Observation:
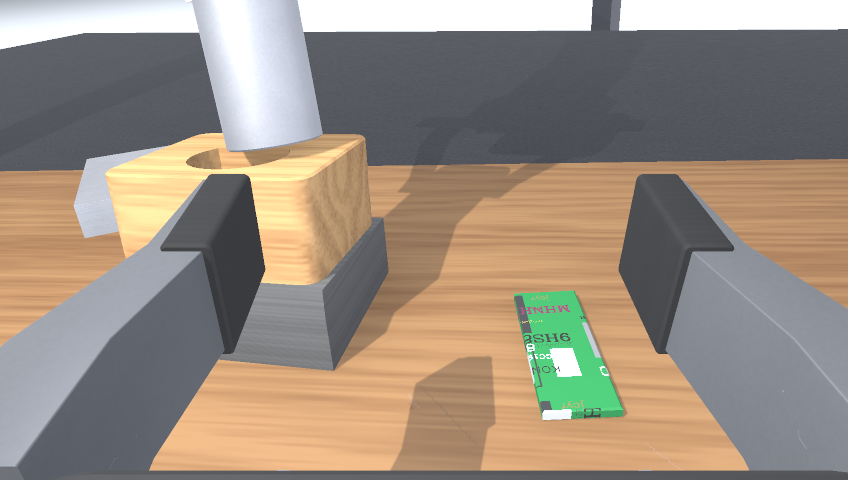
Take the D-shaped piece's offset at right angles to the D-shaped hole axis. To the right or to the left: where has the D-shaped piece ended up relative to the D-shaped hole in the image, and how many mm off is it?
To the right, 13.6 mm
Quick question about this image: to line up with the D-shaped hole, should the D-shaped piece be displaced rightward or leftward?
It should be displaced leftward.
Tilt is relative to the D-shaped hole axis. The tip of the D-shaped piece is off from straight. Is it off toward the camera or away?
toward
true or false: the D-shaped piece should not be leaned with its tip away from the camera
false
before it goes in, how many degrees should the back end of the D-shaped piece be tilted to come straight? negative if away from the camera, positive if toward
+6.2°
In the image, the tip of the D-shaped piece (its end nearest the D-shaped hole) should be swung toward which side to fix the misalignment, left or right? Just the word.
left
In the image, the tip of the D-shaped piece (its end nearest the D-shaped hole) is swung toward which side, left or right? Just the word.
right
